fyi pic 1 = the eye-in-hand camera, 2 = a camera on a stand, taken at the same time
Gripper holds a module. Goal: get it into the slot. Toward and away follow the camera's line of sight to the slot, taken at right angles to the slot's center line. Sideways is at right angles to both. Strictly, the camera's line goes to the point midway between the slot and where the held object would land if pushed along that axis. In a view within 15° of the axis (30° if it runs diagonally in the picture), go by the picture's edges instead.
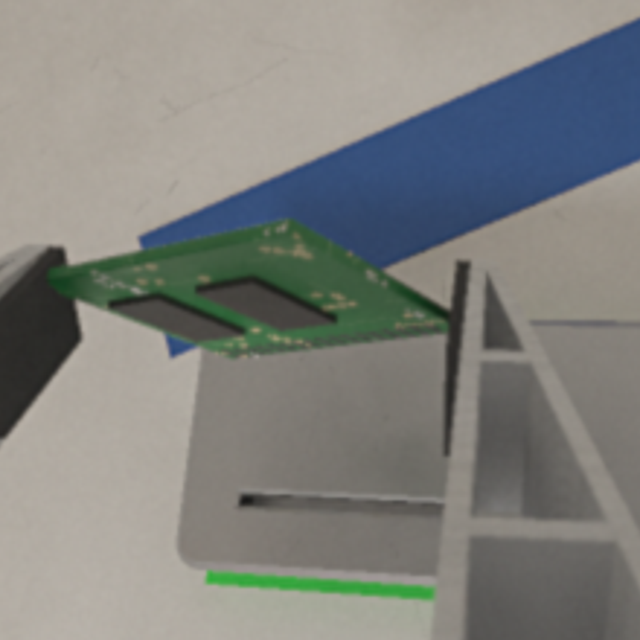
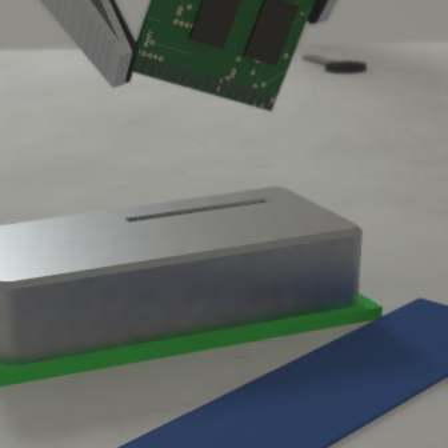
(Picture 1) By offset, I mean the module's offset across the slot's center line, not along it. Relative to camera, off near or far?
Near
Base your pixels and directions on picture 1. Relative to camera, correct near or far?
Far
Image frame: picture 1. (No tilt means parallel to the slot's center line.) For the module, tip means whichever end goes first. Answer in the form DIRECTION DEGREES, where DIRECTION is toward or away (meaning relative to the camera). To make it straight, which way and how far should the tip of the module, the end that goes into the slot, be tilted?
away 21
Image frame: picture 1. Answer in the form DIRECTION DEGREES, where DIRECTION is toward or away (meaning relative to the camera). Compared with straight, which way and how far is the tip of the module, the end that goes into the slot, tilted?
toward 21
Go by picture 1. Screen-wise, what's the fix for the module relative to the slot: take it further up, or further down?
Take it further down on the screen.
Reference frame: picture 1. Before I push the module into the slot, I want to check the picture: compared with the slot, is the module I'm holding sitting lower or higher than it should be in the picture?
higher
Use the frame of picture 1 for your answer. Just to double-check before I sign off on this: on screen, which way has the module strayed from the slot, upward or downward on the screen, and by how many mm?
Upward, 19.8 mm
